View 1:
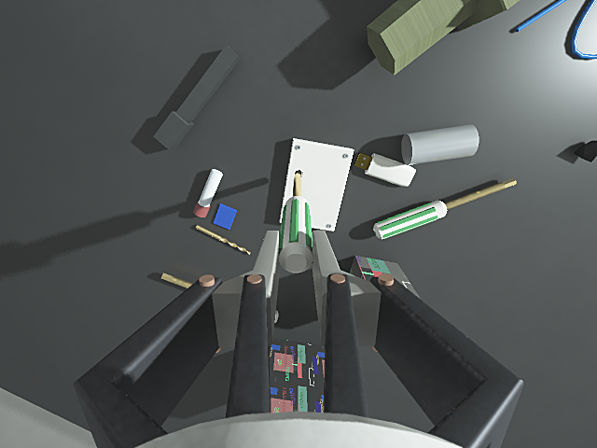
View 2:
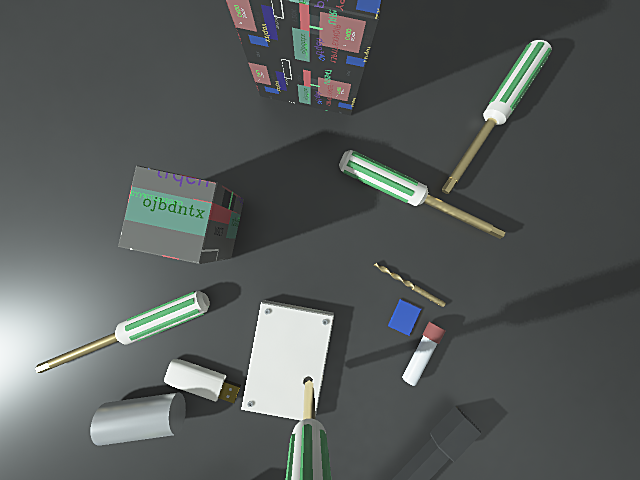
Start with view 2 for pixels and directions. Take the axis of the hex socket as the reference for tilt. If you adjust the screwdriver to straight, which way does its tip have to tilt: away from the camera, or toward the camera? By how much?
Toward the camera, 4.8 degrees
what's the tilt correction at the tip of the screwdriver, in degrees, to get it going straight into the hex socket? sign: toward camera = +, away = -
+4.8°
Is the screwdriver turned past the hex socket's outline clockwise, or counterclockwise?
counterclockwise
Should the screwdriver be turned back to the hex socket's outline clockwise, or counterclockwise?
clockwise
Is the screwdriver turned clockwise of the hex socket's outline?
No.
